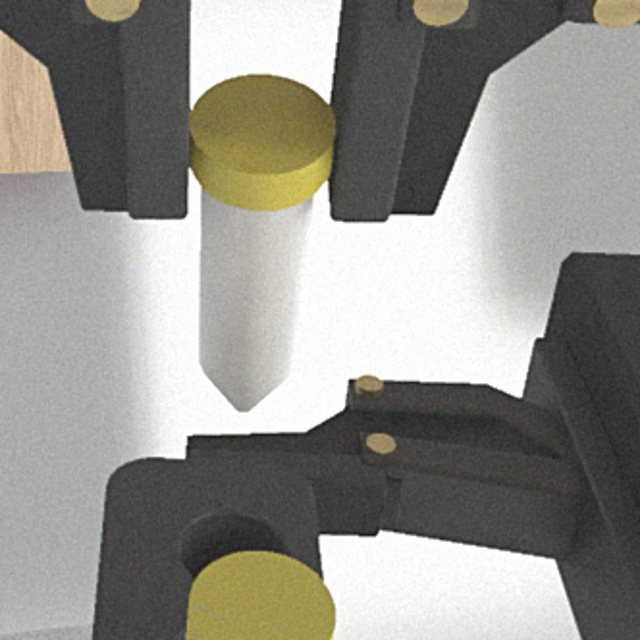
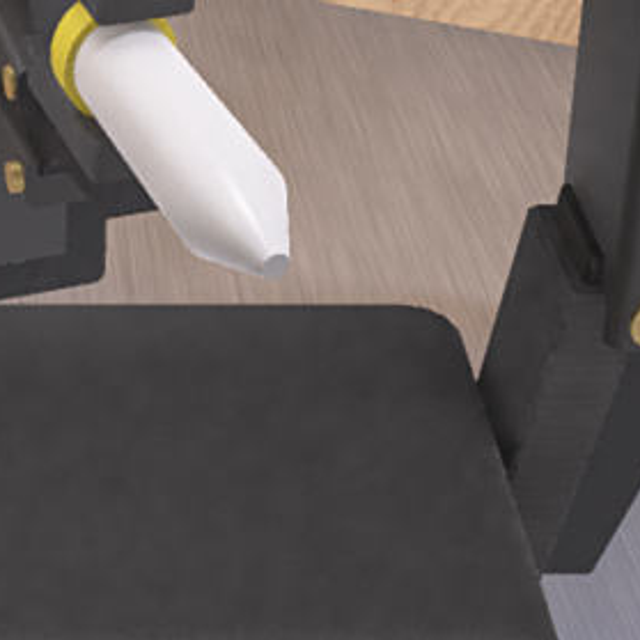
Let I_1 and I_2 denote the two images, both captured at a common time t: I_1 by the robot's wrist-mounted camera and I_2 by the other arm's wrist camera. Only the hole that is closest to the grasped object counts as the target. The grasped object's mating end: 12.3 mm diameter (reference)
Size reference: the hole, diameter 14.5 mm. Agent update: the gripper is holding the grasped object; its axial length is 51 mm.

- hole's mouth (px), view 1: (232, 549)
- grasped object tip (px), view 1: (243, 403)
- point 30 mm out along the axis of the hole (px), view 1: (251, 375)
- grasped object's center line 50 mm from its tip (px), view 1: (262, 128)
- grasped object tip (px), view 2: (275, 266)
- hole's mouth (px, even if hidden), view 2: (242, 405)
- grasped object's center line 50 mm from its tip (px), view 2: (109, 49)
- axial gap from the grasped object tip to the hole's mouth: 21.0 mm
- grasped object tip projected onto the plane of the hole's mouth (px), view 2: (302, 406)
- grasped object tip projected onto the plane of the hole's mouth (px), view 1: (231, 520)

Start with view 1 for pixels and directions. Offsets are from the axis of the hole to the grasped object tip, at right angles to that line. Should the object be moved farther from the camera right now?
No

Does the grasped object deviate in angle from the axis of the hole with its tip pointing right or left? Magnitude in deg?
right, 1 degree

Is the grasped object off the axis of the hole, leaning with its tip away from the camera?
yes

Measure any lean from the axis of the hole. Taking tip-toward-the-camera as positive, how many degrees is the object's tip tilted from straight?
-17 degrees
